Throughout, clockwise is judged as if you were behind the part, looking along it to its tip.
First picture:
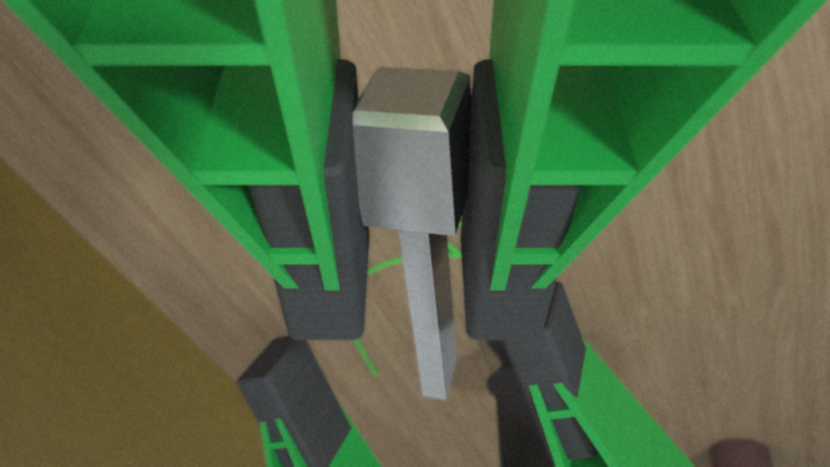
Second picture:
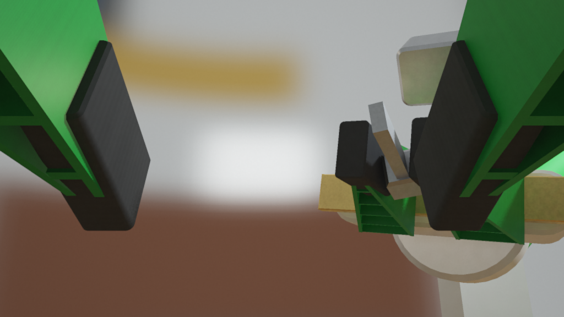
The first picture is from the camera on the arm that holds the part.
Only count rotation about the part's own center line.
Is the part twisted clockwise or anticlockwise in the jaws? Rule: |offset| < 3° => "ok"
Clockwise

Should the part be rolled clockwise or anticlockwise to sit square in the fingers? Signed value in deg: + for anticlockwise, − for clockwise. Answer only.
15

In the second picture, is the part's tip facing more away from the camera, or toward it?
Toward
